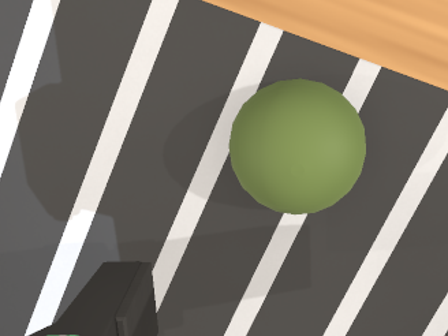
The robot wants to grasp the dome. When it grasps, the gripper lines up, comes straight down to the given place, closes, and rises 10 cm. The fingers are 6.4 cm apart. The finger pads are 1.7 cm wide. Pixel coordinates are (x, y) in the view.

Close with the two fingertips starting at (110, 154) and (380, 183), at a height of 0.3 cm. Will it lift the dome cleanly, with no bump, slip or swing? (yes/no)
yes
